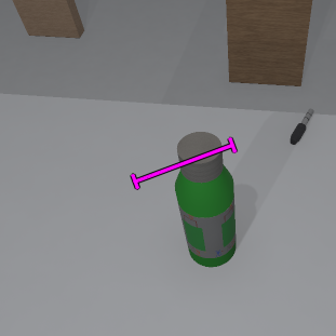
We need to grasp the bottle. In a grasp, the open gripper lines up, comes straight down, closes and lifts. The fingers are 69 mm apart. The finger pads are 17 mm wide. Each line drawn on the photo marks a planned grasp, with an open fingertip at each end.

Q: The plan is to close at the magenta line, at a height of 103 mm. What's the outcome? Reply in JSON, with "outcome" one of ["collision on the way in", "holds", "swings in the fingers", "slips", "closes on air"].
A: {"outcome": "holds"}
